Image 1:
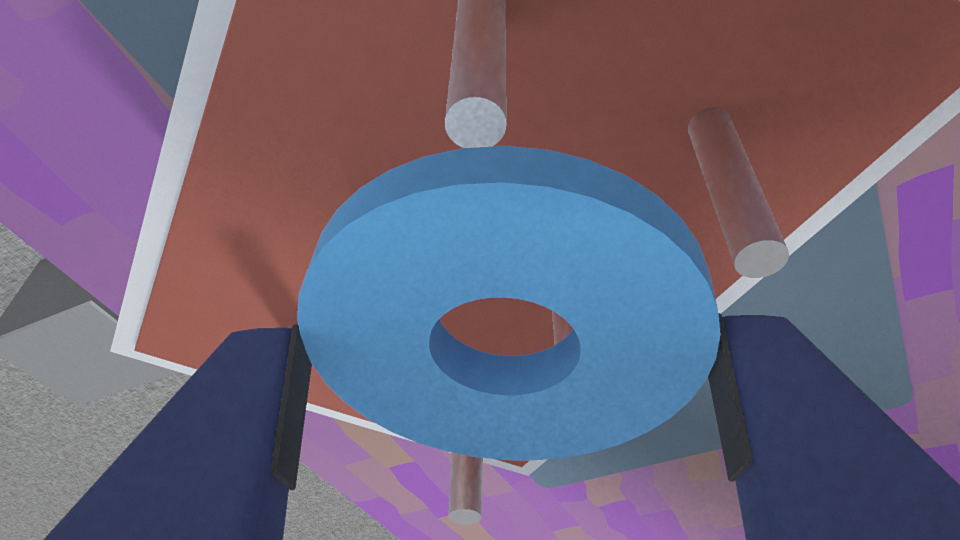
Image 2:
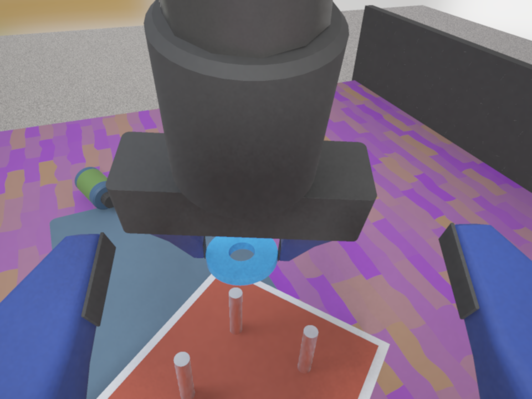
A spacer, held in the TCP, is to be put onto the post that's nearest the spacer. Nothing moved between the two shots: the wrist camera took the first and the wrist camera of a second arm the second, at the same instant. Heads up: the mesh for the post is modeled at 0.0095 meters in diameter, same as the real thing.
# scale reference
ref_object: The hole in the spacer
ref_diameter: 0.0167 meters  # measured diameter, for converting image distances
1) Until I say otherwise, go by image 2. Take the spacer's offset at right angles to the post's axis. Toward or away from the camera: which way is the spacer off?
Toward the camera
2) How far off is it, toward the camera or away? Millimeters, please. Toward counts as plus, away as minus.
+2 mm
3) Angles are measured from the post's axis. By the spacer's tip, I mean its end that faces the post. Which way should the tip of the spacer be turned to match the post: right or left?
Left
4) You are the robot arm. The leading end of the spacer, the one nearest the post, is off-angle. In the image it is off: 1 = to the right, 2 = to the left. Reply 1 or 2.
1
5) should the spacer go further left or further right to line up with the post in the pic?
further left
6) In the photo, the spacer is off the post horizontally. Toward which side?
The right side
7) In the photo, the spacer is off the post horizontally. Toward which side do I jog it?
The left side
